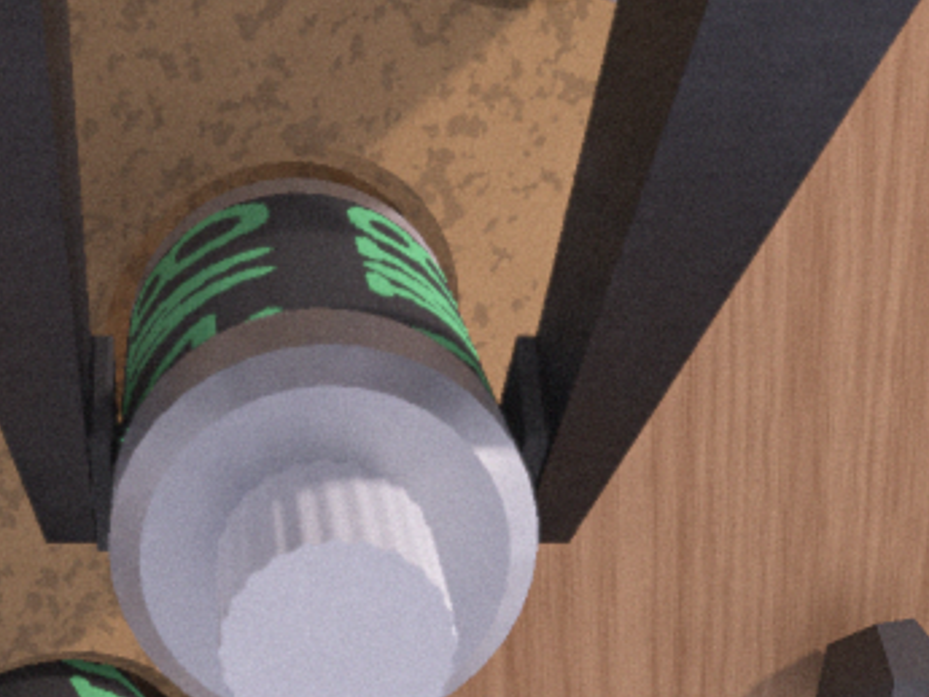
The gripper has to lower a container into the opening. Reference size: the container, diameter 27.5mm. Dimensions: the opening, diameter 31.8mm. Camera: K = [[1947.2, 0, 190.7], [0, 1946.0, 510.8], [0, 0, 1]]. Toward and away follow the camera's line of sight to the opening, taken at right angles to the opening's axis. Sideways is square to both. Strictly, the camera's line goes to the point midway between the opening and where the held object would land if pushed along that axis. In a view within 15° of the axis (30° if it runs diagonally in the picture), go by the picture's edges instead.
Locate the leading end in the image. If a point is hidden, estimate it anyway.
(290, 330)

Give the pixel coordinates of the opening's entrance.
(279, 341)

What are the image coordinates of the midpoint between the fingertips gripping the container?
(304, 503)

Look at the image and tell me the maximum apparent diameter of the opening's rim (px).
358 px

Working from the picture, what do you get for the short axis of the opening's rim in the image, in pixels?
306 px

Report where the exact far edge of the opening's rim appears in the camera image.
(388, 439)

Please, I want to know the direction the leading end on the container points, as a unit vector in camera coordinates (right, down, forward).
[0.00, -0.39, 0.92]

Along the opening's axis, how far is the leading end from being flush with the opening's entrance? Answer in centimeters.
0.60 cm

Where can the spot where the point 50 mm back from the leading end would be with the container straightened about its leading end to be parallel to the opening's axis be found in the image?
(589, 595)

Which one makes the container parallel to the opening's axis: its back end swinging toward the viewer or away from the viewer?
away

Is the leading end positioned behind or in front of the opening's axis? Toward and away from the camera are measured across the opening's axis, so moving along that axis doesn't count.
in front

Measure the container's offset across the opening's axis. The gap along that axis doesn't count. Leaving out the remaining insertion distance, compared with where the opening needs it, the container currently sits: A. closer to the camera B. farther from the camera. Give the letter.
A

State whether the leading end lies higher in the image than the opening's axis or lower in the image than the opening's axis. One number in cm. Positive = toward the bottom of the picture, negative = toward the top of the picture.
-0.13

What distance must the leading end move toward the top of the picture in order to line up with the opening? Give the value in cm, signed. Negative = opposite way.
-0.13
